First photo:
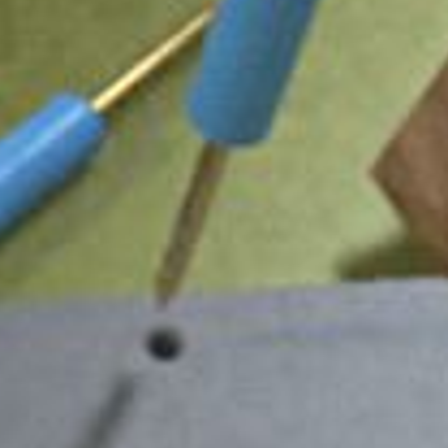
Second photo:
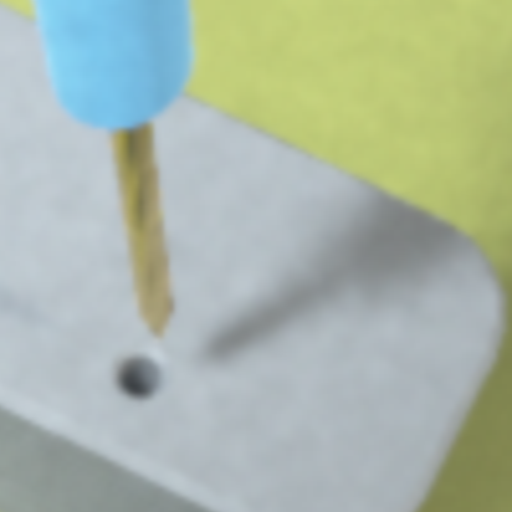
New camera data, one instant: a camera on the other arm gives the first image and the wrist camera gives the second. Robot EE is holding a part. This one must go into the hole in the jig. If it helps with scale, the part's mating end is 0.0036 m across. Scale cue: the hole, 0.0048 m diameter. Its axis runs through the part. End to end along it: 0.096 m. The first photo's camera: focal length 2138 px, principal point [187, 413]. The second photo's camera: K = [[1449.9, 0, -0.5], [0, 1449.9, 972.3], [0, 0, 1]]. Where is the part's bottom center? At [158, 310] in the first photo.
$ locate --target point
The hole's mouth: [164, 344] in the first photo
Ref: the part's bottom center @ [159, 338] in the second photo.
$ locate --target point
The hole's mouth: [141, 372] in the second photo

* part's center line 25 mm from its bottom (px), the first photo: [203, 185]
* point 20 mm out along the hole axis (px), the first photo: [173, 258]
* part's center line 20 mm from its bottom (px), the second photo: [142, 211]
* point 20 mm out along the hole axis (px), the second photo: [165, 259]
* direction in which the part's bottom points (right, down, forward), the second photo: [0.19, 0.14, 0.97]
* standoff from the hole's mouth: 8.0 mm
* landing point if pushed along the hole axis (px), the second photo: [150, 379]
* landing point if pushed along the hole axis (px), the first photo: [155, 343]
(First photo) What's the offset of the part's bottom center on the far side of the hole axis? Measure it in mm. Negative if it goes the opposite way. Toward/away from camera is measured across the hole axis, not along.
0.0
